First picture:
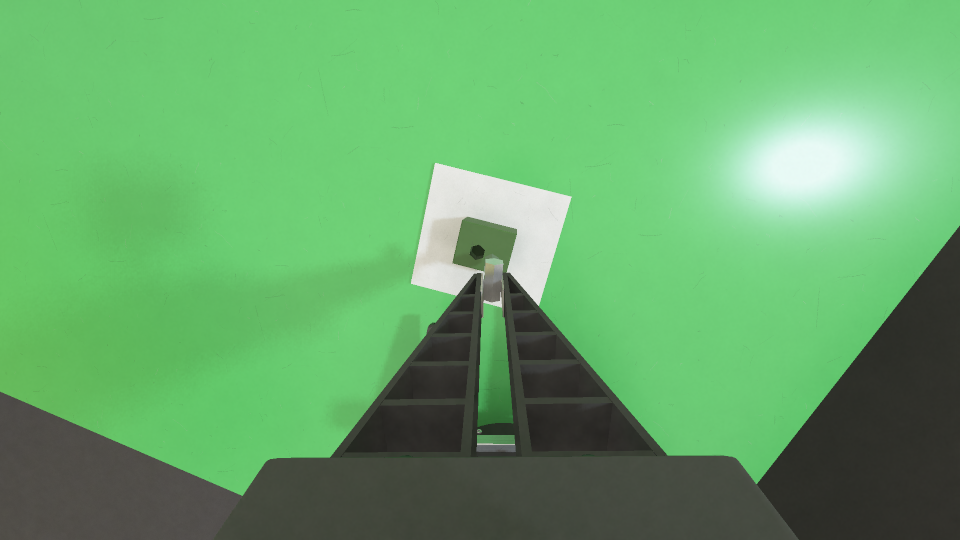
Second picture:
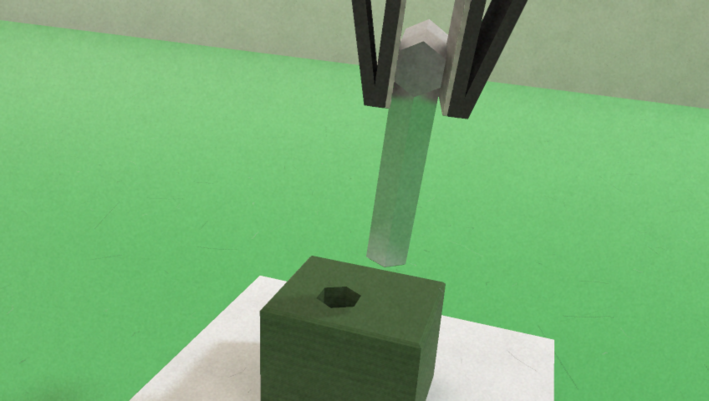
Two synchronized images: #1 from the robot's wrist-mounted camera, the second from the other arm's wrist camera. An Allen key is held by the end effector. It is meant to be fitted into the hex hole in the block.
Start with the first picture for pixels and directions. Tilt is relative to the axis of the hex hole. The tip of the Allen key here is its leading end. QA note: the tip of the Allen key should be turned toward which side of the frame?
Right
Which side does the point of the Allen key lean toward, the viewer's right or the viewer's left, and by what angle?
The viewer's left, 4°
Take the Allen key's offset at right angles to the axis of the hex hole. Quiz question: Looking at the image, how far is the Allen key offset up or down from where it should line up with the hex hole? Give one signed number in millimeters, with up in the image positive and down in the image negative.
-3 mm
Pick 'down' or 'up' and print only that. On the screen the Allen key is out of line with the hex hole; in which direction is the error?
down
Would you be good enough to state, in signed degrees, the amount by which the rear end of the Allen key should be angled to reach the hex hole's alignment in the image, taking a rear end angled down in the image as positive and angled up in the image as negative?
-8°
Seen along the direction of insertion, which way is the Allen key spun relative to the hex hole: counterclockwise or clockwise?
It's spun counterclockwise.
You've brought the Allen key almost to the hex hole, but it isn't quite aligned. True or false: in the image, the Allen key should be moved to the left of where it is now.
True
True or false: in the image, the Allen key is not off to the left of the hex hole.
True
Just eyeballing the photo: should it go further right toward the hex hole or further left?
It should go further left.
